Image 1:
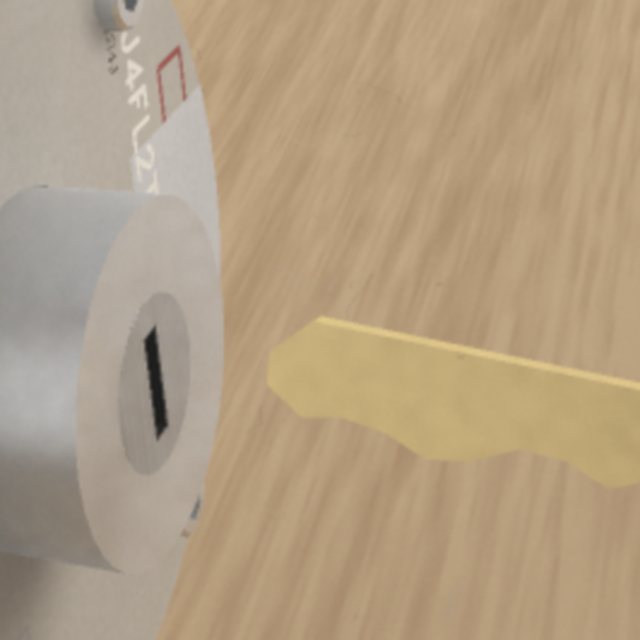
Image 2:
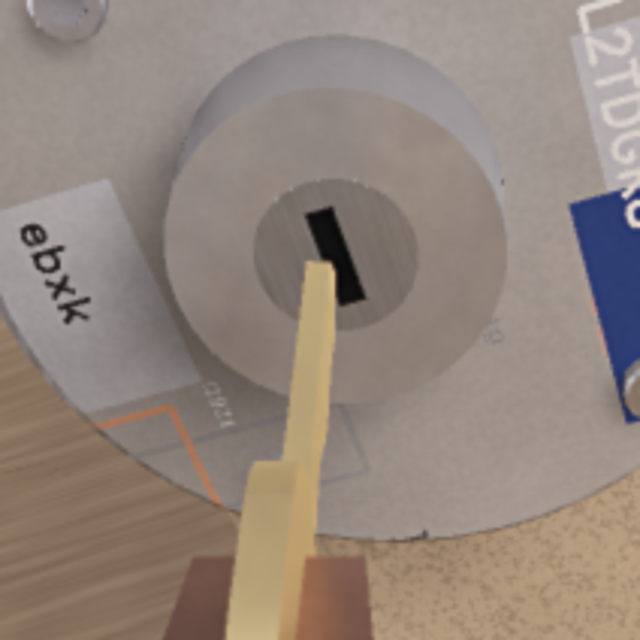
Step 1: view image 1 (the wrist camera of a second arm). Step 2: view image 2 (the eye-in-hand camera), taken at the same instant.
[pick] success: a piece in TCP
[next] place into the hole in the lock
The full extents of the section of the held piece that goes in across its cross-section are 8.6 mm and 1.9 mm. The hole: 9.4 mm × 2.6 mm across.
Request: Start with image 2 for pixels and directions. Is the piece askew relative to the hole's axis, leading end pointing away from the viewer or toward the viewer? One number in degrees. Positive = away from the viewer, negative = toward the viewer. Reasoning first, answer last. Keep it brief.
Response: Leading end at [323, 285]
30 mm back along its center line: [296, 537]
If it were straight, that would be at [302, 502]
The difference has a component of 36.8 px away from the viewer
At about 11.51 px/mm, that's 36.8 / 11.51 = 3.2 mm
Its rear end leans asin(3.2 / 30) = 6° that way, so its leading end points toward the viewer
Answer: -6

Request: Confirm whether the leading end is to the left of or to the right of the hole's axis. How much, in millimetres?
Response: 0.8 mm left

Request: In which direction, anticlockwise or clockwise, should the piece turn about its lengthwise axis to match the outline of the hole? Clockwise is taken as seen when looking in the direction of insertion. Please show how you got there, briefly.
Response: Across its leading end, its midline runs from [312, 285] to [335, 285]
Matched to the hole, that would run from [312, 288] to [334, 282]
So it's rolled about 17° clockwise
Answer: anticlockwise

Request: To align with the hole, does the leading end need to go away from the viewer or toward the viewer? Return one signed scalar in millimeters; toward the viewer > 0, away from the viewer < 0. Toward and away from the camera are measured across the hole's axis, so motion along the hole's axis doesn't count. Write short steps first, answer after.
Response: Image 2: leading end at [323, 285], hole at [336, 257]
Image 1: leading end at [272, 365], hole at [155, 383]
Let g be the gap along the axis, d the offset away from image 2's camera, and s the offset to the right in image 2
s ≈ -0.8 mm
In image 2 it looks 2.3 mm out along the axis: 0.47 g + 0.88 d + 0.01 s = 2.3
In image 1 it looks 8.7 mm out along the axis: 0.93 g + 0.05 d + 0.37 s = 8.7
Solving: g = 9.8 mm, d = -2.6 mm
Answer: -2.6

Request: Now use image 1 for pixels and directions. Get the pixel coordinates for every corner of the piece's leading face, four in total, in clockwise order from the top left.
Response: [270, 351], [279, 346], [275, 378], [266, 383]

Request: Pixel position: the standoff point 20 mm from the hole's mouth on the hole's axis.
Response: [407, 413]

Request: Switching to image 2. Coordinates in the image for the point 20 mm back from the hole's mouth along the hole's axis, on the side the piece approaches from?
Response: [325, 380]

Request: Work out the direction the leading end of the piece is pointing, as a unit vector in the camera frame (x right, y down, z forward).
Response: [0.02, -0.75, 0.66]

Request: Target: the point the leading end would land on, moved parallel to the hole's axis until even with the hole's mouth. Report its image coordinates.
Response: [329, 229]

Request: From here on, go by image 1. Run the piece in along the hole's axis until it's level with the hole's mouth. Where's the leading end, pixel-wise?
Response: [153, 351]
